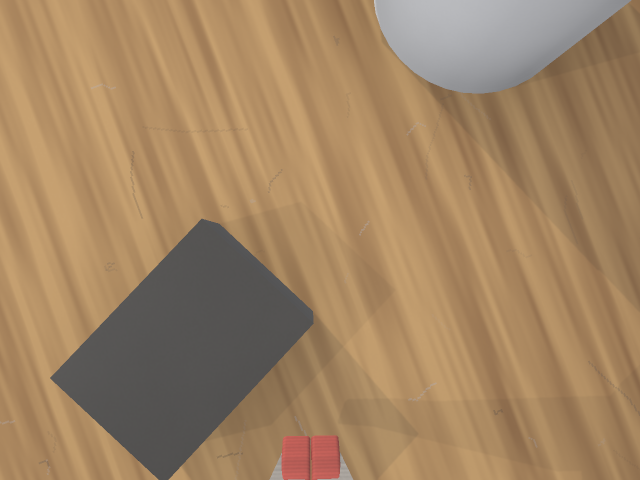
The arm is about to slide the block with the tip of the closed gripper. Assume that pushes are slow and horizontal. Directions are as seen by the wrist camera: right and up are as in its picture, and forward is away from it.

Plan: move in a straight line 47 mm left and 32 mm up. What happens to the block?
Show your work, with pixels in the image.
The push goes from [310, 445] to [153, 338].
In the image, it goes mostly left.
The center of mass is at [194, 341].
The push's line passes below the center of mass.
Pushing left, below the center of mass, turns it clockwise.
Answer: It slides, and turns clockwise by about 40° (seen from above).
